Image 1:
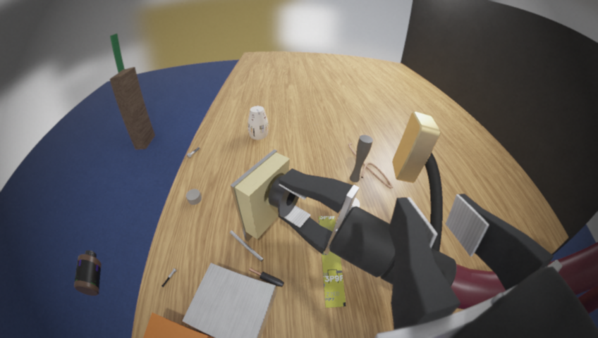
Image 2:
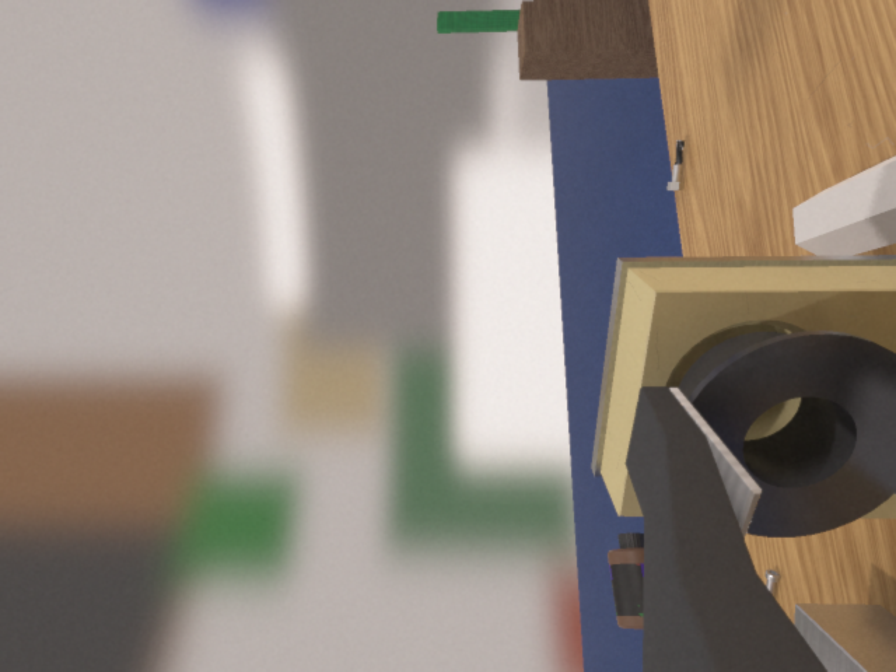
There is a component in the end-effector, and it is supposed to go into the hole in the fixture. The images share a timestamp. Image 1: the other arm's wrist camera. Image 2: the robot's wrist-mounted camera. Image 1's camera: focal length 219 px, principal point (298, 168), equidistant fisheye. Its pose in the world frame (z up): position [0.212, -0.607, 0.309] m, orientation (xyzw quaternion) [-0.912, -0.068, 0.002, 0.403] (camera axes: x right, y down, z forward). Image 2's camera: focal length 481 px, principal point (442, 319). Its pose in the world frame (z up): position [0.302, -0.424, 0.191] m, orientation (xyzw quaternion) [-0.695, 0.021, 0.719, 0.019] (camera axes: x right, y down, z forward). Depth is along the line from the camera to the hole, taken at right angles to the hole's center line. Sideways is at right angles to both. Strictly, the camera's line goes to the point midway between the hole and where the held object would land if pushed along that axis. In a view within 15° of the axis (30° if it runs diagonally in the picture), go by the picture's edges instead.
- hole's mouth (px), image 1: (275, 189)
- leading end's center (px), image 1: (277, 190)
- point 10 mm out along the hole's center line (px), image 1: (282, 193)
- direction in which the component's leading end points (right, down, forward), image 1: [-0.87, -0.33, 0.37]
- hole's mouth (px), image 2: (745, 394)
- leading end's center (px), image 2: (752, 401)
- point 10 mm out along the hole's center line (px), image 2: (767, 415)
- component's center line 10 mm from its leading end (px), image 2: (774, 421)
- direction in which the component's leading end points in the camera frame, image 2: [0.08, -0.33, 0.94]
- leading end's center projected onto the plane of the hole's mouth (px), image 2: (745, 394)
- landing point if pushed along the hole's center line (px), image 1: (275, 189)
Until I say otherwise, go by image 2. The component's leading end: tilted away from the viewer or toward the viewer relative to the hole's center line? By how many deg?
away, 4.3°
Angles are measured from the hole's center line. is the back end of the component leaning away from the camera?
no
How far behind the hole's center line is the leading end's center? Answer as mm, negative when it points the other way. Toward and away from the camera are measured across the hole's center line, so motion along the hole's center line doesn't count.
0
